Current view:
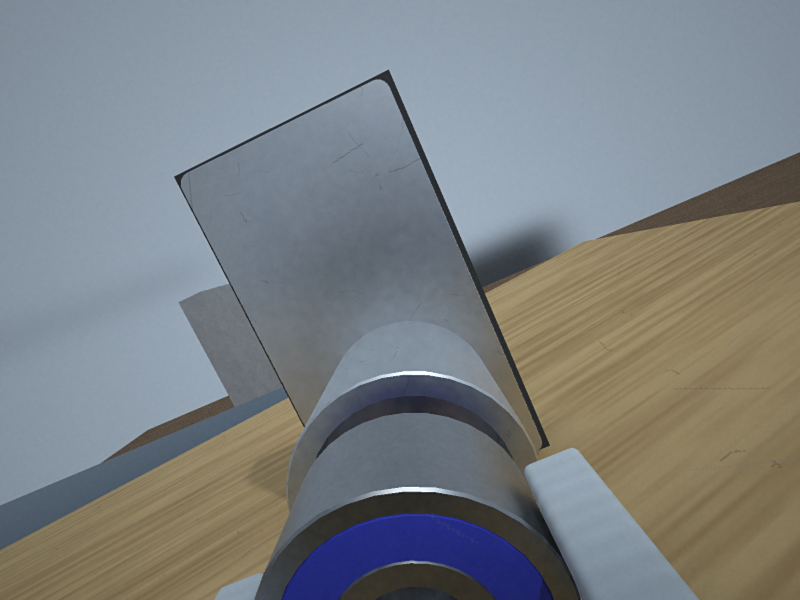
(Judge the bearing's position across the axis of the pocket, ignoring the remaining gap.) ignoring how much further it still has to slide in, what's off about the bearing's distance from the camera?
it's too close
